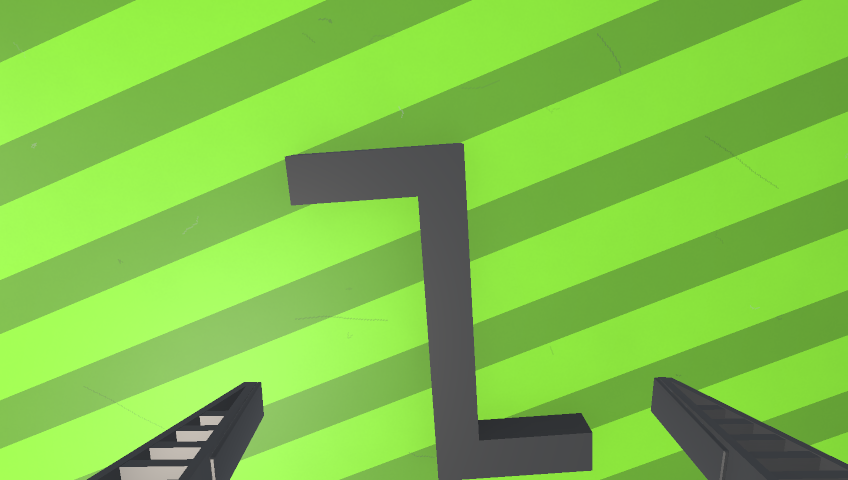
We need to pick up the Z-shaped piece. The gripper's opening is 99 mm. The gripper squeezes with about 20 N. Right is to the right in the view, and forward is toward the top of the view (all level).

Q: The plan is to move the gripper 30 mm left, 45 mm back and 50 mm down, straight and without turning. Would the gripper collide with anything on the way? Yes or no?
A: Yes

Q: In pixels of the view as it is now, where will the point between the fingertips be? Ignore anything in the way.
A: (365, 438)

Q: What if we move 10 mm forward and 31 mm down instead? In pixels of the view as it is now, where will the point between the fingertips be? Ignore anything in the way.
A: (450, 315)

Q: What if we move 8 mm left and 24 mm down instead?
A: (423, 354)
